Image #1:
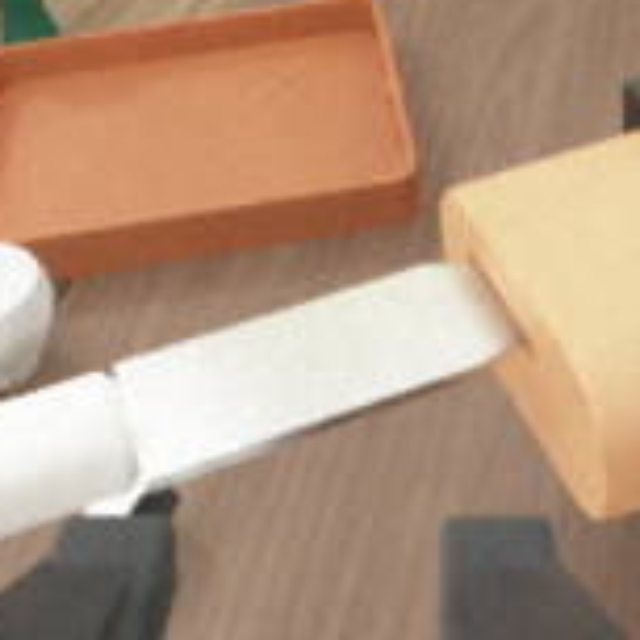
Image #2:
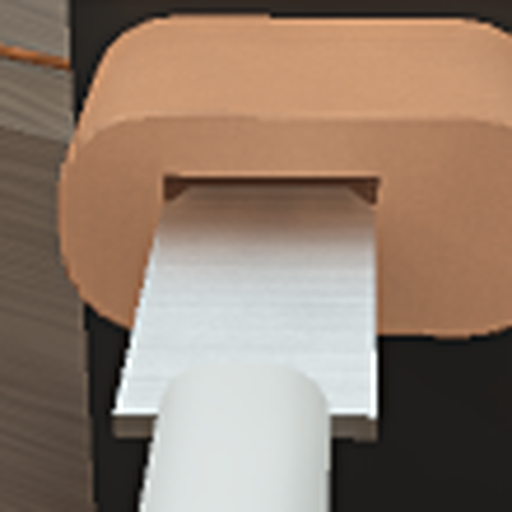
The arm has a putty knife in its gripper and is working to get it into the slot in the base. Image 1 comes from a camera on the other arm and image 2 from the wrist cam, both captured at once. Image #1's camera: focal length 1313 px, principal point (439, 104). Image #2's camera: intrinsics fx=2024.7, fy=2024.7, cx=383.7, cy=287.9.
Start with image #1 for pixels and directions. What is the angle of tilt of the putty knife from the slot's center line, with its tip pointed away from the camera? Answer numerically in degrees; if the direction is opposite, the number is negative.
0

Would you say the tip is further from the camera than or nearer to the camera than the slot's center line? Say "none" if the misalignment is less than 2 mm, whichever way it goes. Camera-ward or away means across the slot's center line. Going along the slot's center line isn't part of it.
none
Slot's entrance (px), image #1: (499, 301)
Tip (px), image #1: (498, 302)
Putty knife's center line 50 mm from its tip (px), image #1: (163, 415)
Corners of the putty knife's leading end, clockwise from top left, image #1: (475, 264), (523, 336), (524, 342), (475, 270)
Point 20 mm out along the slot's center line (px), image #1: (371, 345)
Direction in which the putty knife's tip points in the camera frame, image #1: [0.93, -0.27, 0.26]
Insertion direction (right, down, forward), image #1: [0.93, -0.27, 0.26]
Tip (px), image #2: (270, 191)
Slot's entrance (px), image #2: (271, 190)
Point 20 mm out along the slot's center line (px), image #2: (263, 264)
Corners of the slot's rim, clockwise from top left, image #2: (163, 175), (378, 177), (377, 205), (164, 203)
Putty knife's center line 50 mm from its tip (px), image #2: (248, 402)
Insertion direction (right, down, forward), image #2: [-0.01, -0.42, 0.91]
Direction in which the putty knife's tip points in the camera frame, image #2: [-0.01, -0.42, 0.91]
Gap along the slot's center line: 0.2 mm
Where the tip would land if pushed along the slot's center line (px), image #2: (271, 190)
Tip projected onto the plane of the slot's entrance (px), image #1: (499, 301)
